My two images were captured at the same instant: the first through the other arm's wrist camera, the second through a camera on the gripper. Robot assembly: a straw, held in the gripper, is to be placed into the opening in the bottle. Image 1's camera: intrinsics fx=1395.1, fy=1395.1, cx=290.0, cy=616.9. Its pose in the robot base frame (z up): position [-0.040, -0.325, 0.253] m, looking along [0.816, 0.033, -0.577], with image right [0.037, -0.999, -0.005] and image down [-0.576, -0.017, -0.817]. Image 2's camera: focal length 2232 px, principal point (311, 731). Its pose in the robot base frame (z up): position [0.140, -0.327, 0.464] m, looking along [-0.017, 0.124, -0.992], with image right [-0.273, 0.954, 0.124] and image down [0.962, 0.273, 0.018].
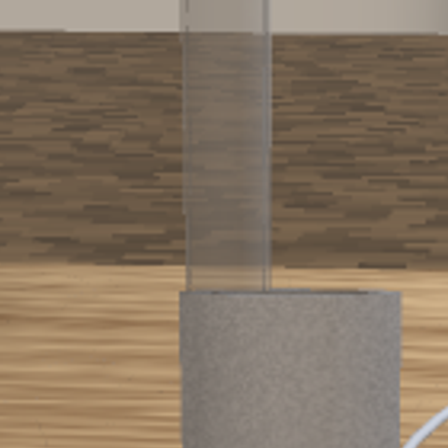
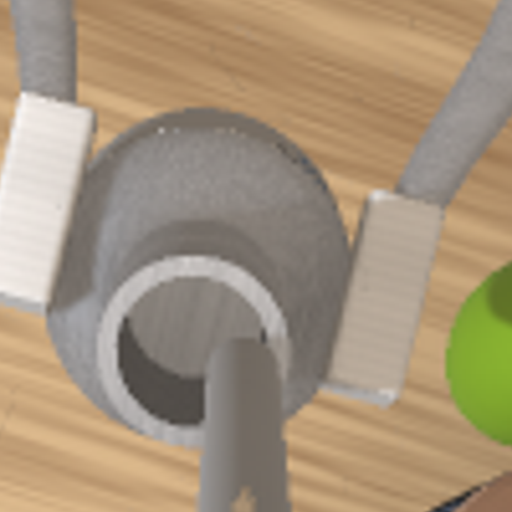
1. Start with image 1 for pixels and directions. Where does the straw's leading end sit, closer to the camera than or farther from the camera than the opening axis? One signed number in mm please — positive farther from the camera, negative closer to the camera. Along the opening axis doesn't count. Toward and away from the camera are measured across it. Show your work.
Tip at (228, 290), opening at (290, 292)
Gap along the axis ≈ 0.2 mm
Pushed straight in, it lands at (228, 291)
Its miss has a component of 0.3 px farther from the camera
Scale that way ≈ 0.31 px/mm
Offset = 0.3 / 0.31 = 1.0 mm
Answer: 1.0
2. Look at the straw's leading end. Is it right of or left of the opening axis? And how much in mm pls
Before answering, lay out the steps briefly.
Tip at (228, 290), opening at (290, 292)
Gap along the axis ≈ 0.2 mm
Pushed straight in, it lands at (228, 291)
Its miss has a component of 61.9 px left
Scale that way ≈ 9.71 px/mm
Offset = 61.9 / 9.71 = 6.4 mm
Answer: Left, 6.4 mm
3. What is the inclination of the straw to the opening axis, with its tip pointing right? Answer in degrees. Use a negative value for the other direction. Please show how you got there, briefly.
Tip at (228, 290)
20 mm back along its center line: (226, 84)
If it were straight, that would be at (226, 84)
The difference has a component of 0.0 px left
At about 10.05 px/mm, that's 0.0 / 10.05 = 0.0 mm
Its back end leans asin(0.0 / 20) = 0° that way
Answer: 0
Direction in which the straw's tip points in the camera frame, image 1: [0.00, 0.97, 0.26]
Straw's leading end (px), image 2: (243, 373)
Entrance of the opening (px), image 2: (193, 352)
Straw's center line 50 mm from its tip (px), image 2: (243, 476)
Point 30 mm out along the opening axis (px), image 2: (187, 407)
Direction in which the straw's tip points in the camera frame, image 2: [-0.03, -0.35, 0.94]
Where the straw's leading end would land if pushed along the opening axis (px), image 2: (243, 373)
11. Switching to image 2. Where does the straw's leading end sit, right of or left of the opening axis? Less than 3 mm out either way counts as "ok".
Right
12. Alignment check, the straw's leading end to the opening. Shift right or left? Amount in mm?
Left, 6.0 mm
